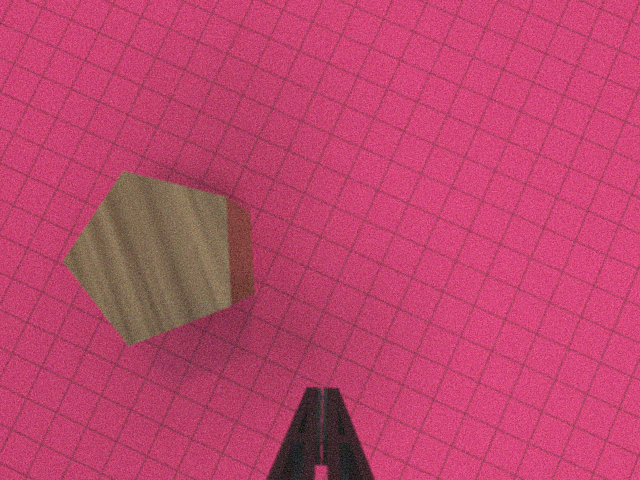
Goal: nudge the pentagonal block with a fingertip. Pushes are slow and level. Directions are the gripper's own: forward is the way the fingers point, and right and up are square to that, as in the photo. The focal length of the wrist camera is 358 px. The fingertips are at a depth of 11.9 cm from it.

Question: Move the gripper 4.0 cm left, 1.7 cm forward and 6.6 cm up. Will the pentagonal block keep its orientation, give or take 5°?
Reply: No
